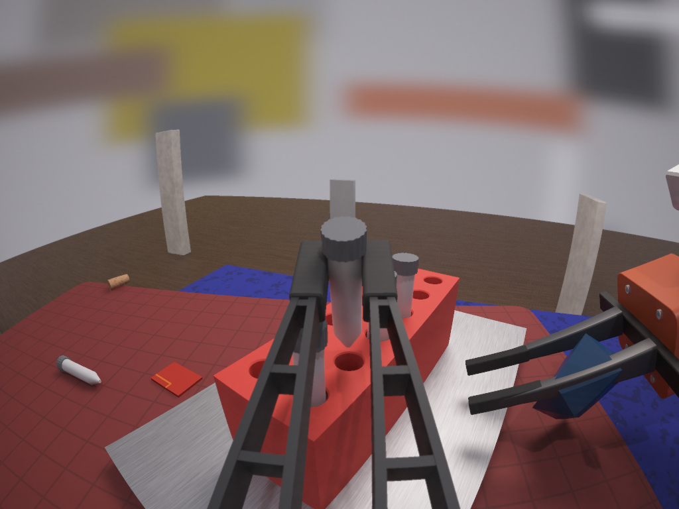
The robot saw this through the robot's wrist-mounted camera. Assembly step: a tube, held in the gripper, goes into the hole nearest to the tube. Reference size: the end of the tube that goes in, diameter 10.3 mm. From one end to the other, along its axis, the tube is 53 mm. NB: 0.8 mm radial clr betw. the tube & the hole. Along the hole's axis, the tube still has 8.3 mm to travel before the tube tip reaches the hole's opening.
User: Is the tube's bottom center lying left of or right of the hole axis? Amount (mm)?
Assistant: Left, 0.5 mm
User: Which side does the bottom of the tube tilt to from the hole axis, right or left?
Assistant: Right
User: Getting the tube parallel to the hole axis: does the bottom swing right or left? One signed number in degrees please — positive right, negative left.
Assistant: -2
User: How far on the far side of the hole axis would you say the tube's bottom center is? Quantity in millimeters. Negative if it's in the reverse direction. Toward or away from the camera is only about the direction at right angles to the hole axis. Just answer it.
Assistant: -0.8
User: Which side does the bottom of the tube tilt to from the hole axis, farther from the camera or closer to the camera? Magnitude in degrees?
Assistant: Farther, 18°
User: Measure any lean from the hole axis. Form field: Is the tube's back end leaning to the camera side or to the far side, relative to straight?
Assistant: The back end leans 18° to the camera side.
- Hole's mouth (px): (349, 360)
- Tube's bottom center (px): (347, 345)
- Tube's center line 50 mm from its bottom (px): (344, 236)
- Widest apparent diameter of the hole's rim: 30 px
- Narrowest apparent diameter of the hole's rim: 18 px
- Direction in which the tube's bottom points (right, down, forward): [0.04, 0.80, 0.60]
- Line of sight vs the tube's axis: 37°
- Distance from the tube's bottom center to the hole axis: 0.9 mm
